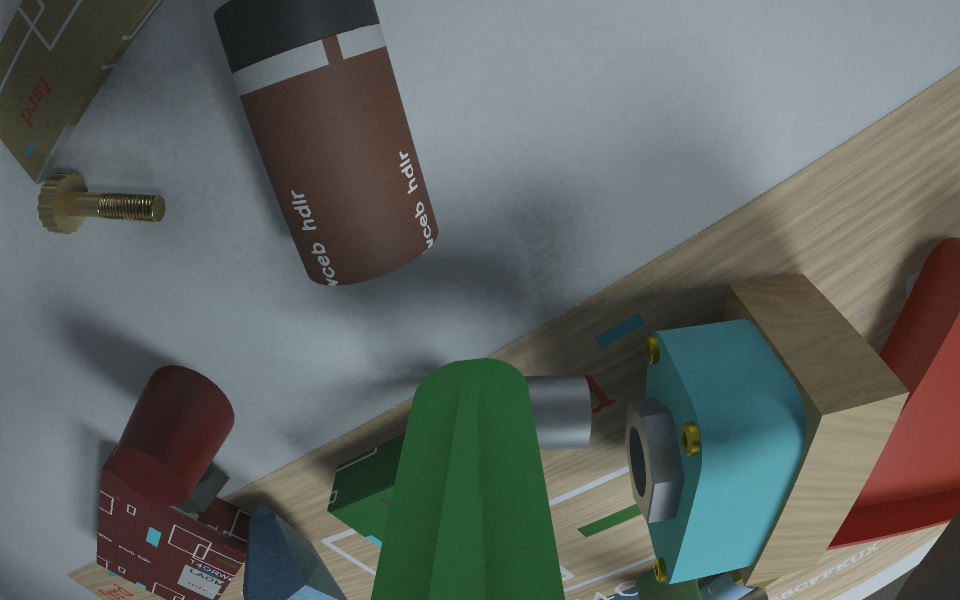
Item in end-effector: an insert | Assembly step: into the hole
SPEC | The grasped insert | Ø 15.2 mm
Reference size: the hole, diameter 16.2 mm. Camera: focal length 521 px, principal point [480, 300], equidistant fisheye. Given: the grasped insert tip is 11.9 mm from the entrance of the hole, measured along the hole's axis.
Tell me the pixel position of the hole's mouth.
[637, 461]
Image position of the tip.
[582, 411]
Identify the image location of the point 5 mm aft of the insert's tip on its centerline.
[558, 412]
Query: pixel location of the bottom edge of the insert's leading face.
[583, 449]
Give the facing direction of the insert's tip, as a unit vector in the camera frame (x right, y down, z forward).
[1.00, 0.00, 0.03]
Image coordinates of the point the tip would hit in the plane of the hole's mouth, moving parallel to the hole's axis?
[639, 403]
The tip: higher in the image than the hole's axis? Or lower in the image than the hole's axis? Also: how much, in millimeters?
Higher, 12 mm
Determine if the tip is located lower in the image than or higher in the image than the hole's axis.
Higher
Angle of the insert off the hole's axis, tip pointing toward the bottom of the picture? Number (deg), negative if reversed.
5
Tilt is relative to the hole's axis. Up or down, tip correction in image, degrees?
Up 5°
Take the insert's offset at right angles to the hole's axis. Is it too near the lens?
Yes
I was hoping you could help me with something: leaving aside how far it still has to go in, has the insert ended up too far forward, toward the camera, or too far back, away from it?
forward
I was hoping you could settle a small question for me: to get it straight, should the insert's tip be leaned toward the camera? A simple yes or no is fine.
Yes
